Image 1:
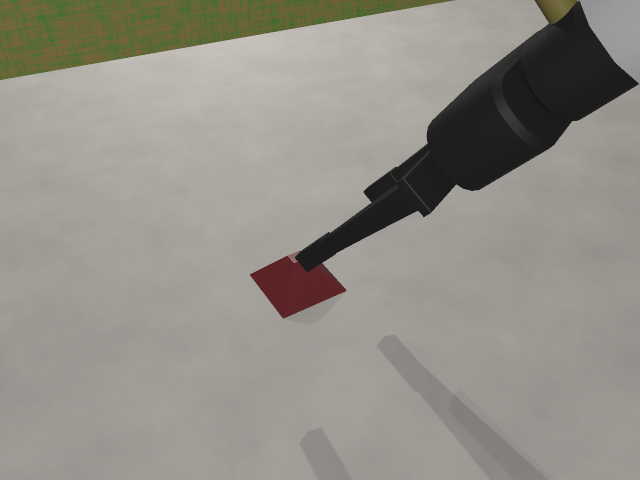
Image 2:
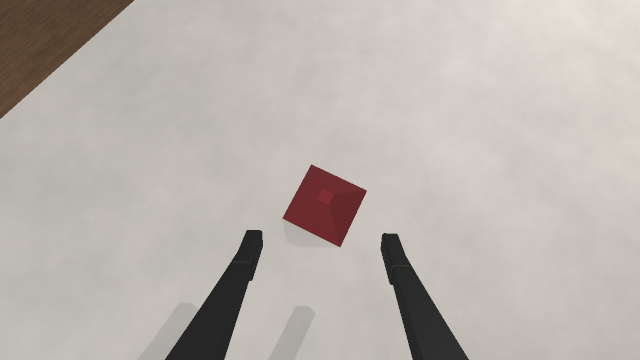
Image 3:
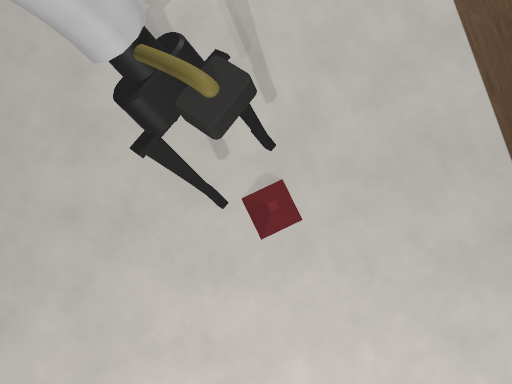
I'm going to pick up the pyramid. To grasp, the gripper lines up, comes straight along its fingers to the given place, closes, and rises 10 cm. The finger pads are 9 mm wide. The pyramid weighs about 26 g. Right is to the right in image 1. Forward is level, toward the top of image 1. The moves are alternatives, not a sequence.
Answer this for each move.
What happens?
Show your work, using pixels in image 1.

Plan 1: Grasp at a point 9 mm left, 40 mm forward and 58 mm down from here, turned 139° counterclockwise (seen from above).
Open fingertips: (281, 261) and (371, 244)
Their height above the table: 14 mm
Way in: a finger hits the pyramid at (280, 259).
Answer: A finger hits the pyramid on the way in.

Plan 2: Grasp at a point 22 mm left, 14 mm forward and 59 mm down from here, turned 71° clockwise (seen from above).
Open fingertips: (262, 270) and (356, 286)
Their height above the table: 13 mm
Way in: clear.
The fingers overlap it by 9 mm from their tips.
They meet a corner or a slope.
That's too steep for friction to hold.
Answer: It slips out of the fingers as they lift.
